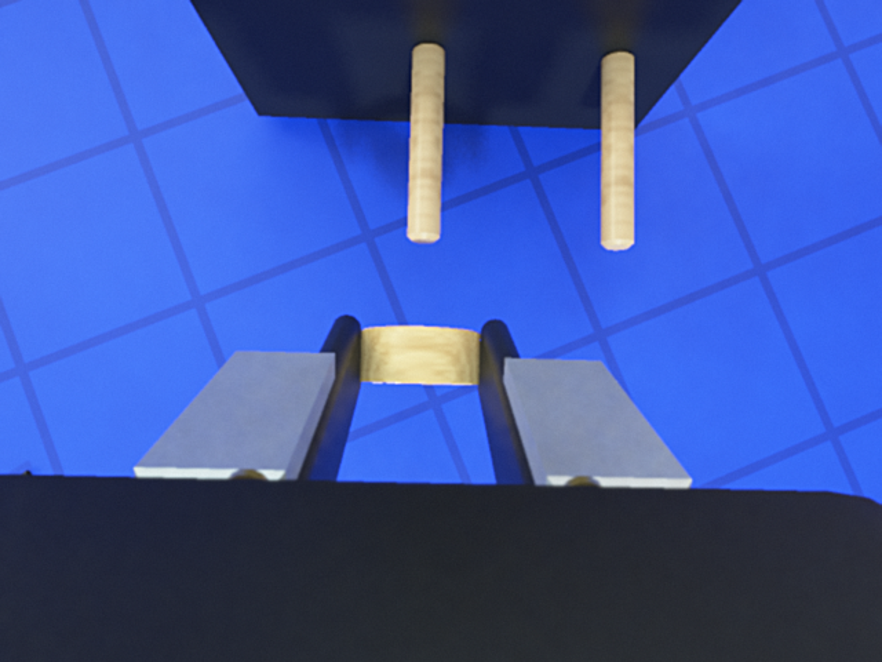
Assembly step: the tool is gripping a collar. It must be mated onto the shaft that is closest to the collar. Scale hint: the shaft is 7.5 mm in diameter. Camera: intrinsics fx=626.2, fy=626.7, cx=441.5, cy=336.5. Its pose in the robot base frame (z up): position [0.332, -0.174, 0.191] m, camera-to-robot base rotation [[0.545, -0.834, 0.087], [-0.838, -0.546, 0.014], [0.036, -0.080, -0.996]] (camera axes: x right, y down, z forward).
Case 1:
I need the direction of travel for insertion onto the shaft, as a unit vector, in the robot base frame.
[0.85, 0.52, 0.00]
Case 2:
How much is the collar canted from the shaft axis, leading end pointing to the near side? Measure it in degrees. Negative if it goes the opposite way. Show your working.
If it were straight, the collar would be seen about 85° from end-on
It's seen about 85° from end-on
Its tail end leans 85 - 85 = 0°
So: 0
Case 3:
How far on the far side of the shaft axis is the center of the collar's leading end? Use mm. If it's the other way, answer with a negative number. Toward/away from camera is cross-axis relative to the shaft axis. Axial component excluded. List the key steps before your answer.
Leading end at x=421, y=332, shaft at x=423, y=241
Gap along the axis ≈ 21.0 mm
Pushed straight on, it lands at x=423, y=242
Its miss has a component of 1.5 px to the far side
Scale that way ≈ 1.0 px/mm
Offset = 1.5 / 1.0 = 1.5 mm
So: 1.5
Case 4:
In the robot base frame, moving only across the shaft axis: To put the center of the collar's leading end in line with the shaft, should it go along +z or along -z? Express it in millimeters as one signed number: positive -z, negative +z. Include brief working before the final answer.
Move right ≈ 0.0 mm, along [0.52, -0.85, 0.00]
Move to the far side ≈ -1.5 mm, along [0.00, 0.00, -1.00]
z: 0.0 × 0.0 + -1.5 × -1.0 = 1.5 mm
So: -1.5
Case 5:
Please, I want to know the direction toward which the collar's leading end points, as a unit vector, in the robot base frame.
[0.85, 0.52, 0.00]
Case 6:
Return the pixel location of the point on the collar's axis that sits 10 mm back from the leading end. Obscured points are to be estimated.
x=419, y=375
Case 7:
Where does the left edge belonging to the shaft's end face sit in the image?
x=412, y=240
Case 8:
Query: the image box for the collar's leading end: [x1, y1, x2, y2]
[361, 326, 480, 337]
